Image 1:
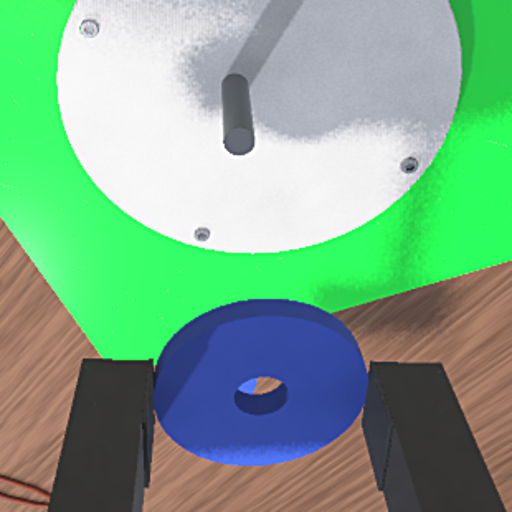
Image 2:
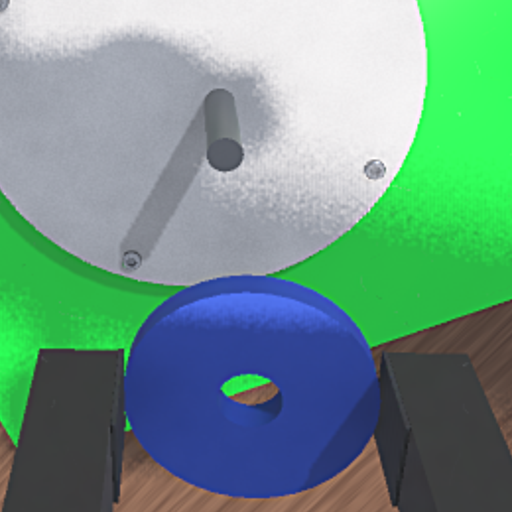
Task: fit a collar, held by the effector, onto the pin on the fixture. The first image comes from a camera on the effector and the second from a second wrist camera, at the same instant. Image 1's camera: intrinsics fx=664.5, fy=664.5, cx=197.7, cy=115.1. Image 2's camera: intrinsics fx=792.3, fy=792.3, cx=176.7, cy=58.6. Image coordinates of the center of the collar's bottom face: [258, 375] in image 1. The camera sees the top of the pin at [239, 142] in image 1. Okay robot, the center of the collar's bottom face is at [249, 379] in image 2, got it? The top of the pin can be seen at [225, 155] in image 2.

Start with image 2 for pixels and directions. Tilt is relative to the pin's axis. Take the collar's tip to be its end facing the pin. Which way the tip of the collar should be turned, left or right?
It should be turned to the left.
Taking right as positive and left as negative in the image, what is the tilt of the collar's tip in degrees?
4°
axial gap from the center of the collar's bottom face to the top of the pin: 86.6 mm
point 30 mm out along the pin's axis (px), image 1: [244, 200]
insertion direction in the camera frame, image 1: [0.01, -0.49, 0.87]
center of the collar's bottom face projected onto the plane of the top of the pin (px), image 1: [239, 142]
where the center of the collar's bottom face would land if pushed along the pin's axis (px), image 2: [225, 155]
